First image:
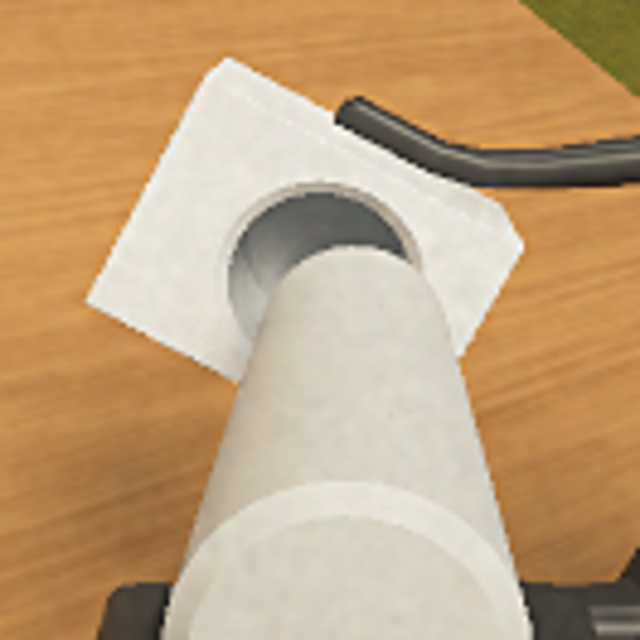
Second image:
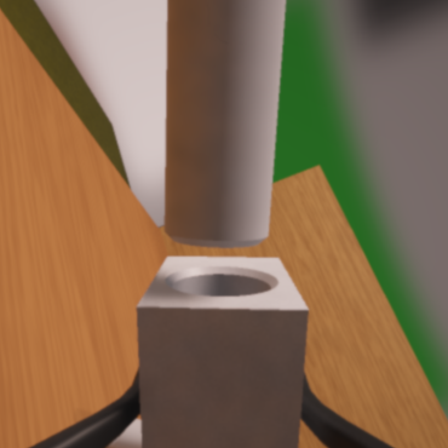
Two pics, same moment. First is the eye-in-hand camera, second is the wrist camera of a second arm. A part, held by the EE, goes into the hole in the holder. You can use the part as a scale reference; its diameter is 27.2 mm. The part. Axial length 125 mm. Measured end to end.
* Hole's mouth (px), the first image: [319, 285]
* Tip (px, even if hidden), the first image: [354, 336]
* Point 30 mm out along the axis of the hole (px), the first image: [313, 329]
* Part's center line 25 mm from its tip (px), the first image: [353, 372]
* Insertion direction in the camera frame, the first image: [0.06, -0.18, 0.98]
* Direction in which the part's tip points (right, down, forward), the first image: [0.06, -0.15, 0.99]
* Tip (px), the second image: [215, 240]
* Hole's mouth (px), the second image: [221, 279]
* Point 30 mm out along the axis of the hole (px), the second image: [223, 172]
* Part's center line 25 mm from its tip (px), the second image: [220, 140]
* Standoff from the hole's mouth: 13 mm
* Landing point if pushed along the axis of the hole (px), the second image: [215, 286]
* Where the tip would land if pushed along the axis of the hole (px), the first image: [354, 317]
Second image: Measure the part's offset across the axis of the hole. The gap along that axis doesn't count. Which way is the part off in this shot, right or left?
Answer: It's off to the left.
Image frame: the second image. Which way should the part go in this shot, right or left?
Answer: It should go right.
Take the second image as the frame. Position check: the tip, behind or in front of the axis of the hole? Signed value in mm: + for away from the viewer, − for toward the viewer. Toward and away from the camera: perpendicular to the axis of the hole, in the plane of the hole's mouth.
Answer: -7
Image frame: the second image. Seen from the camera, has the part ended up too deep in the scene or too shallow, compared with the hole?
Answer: Too shallow
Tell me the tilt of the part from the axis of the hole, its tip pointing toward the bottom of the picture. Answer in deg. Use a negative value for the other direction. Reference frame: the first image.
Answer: 2
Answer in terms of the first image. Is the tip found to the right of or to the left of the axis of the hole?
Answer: Right
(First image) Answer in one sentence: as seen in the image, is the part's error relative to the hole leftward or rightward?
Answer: Its error is rightward.
